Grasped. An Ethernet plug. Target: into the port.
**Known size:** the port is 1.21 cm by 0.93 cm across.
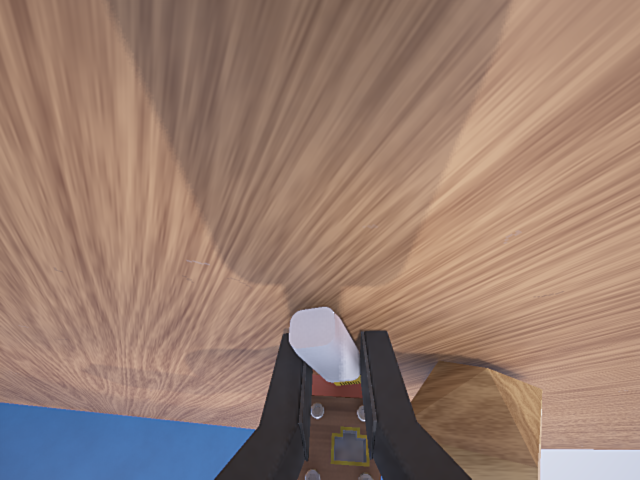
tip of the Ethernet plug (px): (350, 375)
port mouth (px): (350, 449)
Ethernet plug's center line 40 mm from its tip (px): (320, 338)
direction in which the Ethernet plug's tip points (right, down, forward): [0.27, 0.64, 0.72]
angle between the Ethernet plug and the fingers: 73°
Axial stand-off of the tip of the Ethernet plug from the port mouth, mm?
Unclear from nearly end-on: roughly 11 to 25 mm. A look from the side would help.
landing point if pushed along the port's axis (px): (349, 382)
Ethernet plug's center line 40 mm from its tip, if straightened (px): (355, 339)
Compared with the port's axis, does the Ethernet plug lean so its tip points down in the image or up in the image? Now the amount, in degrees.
down, 1°
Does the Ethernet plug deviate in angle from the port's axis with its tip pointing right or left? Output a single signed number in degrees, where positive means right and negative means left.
14
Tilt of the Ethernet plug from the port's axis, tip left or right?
right
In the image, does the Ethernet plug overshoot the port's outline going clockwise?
No.
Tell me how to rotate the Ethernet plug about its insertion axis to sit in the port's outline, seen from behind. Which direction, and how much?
Clockwise, 4 degrees
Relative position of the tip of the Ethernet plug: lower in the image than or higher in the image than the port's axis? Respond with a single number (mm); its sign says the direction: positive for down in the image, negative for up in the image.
-22.5
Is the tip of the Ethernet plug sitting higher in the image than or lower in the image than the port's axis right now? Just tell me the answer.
higher
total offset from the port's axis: 22.6 mm
